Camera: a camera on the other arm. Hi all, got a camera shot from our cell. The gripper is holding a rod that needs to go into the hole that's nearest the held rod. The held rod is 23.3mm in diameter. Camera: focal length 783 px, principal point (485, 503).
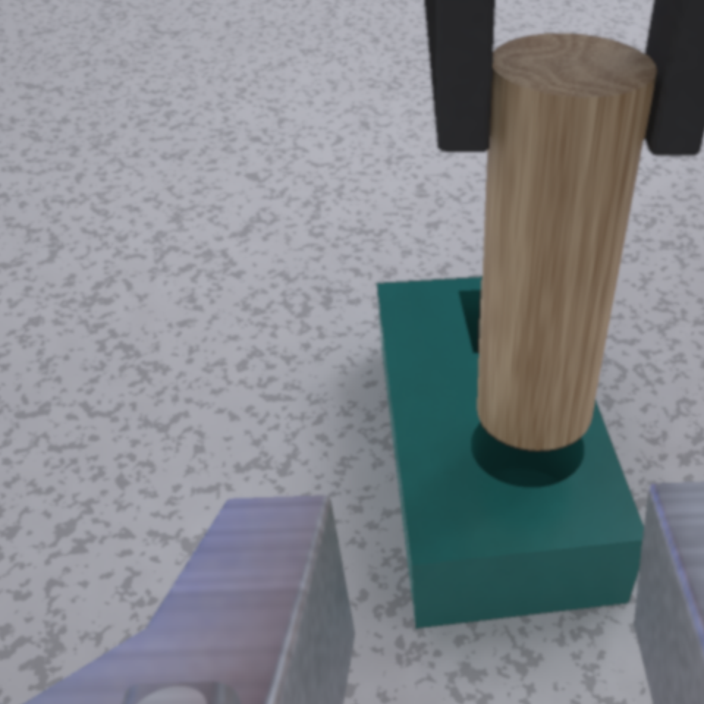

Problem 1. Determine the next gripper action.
Move the rod 0.6 mm left and 2.4 mm farther from the camera. Then slide it straight in.
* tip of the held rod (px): (534, 409)
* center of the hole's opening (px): (527, 445)
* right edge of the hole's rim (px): (584, 451)
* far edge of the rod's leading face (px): (538, 372)
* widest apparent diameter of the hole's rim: 114 px
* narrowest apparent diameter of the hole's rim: 80 px
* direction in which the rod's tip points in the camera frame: [-0.04, 0.65, 0.75]
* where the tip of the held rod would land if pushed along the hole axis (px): (529, 453)
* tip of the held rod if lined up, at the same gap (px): (532, 401)
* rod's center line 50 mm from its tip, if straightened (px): (561, 169)
